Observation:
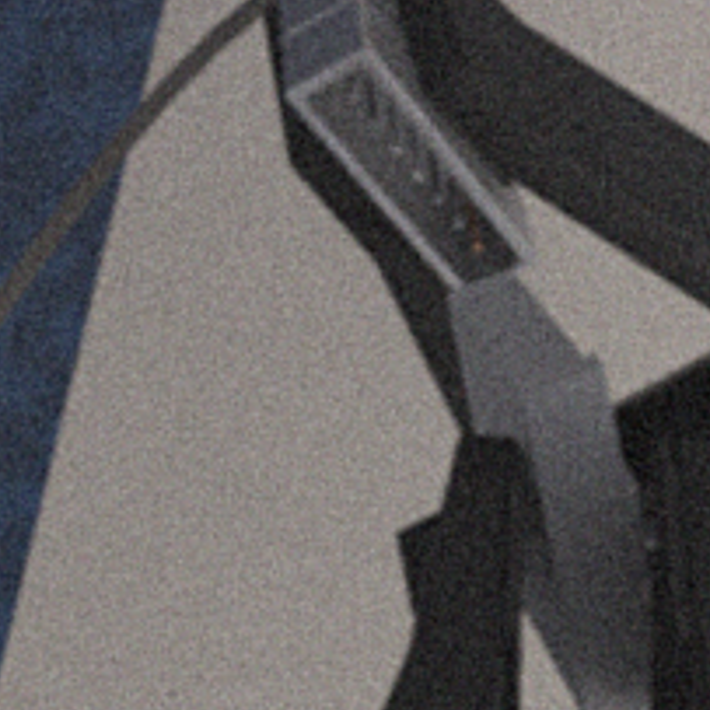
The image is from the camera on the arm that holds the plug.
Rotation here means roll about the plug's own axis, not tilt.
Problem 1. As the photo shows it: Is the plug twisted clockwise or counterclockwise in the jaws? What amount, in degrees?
Counterclockwise, 12°
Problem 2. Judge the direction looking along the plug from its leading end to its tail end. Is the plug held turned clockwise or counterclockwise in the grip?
Clockwise
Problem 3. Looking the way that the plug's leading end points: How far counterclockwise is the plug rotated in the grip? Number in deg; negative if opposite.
+12
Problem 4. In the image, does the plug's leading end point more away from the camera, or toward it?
Away
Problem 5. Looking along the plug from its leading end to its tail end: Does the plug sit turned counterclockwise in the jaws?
No
